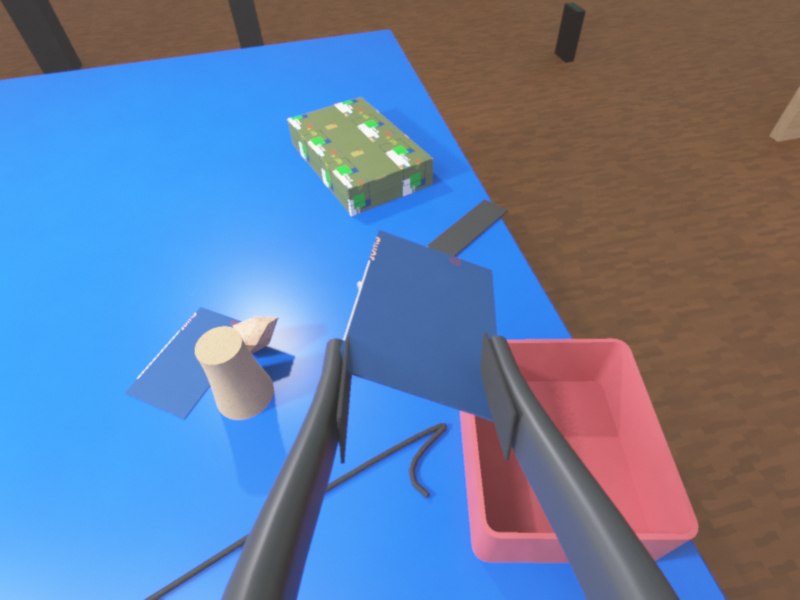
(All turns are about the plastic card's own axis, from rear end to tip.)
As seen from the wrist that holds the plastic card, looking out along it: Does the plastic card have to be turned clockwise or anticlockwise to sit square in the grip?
anticlockwise
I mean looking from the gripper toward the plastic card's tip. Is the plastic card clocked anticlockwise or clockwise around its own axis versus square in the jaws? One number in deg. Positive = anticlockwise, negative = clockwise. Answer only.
-18
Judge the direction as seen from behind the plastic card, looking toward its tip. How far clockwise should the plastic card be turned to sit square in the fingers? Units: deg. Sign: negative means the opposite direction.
-18
